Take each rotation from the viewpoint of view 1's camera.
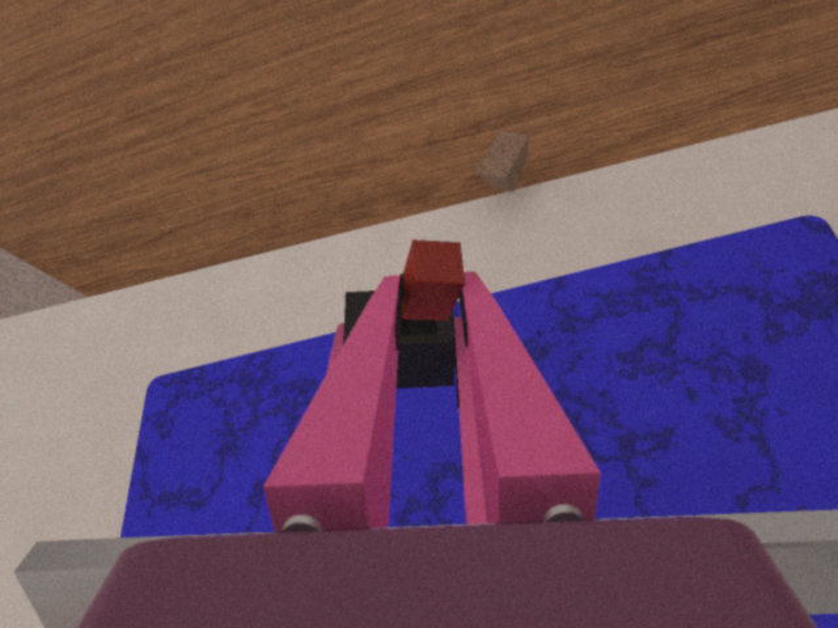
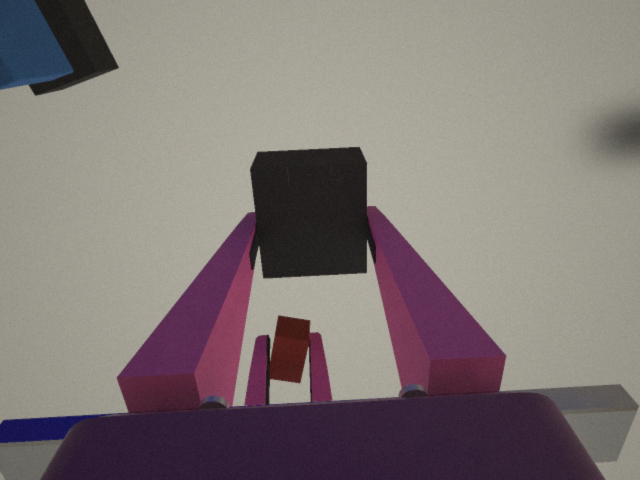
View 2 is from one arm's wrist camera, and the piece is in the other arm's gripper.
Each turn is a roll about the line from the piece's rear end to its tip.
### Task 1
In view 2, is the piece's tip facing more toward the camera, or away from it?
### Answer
Toward

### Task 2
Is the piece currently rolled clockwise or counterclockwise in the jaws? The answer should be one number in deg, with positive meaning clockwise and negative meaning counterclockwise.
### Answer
-2
